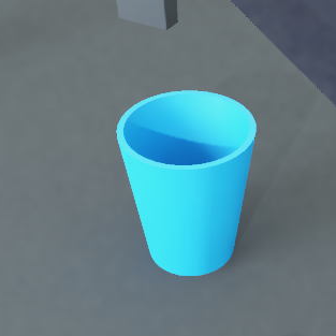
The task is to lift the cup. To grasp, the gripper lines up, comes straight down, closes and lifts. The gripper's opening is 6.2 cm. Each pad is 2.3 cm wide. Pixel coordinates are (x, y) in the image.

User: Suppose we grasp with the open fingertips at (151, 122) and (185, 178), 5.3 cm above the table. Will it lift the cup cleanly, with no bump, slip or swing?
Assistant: Yes.
